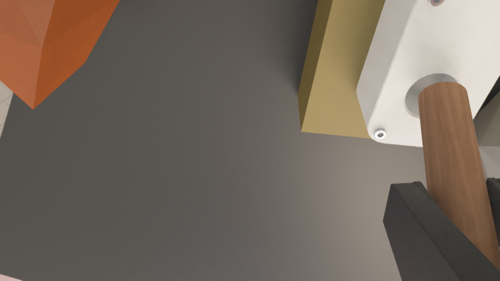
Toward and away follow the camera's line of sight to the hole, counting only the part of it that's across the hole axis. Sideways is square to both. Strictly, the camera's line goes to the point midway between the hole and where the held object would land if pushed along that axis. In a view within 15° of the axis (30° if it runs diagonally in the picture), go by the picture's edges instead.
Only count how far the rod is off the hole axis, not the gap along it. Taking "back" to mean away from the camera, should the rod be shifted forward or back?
back
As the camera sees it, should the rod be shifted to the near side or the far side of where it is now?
the far side
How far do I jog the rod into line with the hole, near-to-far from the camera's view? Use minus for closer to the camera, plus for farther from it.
+2.6 mm
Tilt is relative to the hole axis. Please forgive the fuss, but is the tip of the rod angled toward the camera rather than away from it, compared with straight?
Yes
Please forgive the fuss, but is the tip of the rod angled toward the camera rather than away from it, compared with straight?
Yes
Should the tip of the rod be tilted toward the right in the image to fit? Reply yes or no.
no
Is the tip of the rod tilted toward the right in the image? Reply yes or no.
yes
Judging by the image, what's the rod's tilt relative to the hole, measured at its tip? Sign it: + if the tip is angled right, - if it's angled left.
14°
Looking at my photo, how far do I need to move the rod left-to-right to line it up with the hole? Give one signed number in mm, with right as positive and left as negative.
-2.6 mm
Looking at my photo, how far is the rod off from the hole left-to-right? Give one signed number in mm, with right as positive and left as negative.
+2.6 mm
